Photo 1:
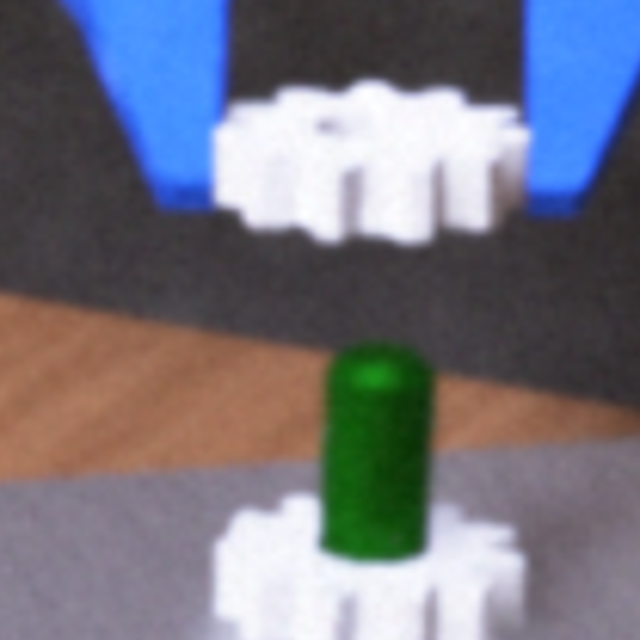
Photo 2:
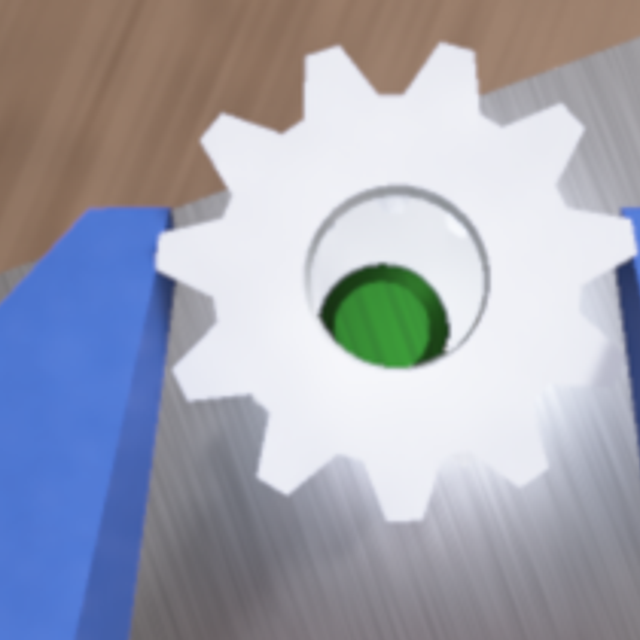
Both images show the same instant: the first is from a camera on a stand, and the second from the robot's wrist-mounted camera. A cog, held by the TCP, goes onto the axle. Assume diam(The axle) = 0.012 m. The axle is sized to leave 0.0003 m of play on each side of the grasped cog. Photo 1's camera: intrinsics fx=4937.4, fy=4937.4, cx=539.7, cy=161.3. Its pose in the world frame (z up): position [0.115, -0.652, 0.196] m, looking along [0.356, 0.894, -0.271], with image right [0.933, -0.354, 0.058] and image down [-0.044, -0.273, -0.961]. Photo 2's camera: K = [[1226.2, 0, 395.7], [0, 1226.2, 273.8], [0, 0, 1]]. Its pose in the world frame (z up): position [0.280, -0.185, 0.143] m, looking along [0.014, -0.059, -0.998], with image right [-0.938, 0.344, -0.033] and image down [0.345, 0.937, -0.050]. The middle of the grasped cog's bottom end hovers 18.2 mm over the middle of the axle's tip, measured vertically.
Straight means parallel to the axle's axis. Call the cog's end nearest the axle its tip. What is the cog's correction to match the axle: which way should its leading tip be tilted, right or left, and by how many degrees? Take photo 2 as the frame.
Right, 2 degrees
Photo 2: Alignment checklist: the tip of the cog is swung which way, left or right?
left
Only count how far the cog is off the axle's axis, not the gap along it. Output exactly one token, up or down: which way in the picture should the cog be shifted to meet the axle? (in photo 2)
down
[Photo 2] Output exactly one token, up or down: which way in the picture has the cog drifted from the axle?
up
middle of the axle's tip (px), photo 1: (382, 354)
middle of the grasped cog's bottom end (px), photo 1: (371, 195)
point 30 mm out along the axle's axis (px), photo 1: (396, 79)
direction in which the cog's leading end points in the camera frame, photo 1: [-0.02, 0.96, 0.27]
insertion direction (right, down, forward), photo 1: [-0.06, 0.96, 0.27]
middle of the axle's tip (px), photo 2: (381, 329)
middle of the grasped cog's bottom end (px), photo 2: (396, 282)
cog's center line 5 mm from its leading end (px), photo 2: (396, 279)
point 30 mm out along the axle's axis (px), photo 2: (360, 326)
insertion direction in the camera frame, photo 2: [0.03, 0.05, 1.00]
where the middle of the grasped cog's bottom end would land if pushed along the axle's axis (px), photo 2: (403, 291)
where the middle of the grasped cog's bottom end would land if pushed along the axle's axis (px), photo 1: (363, 363)
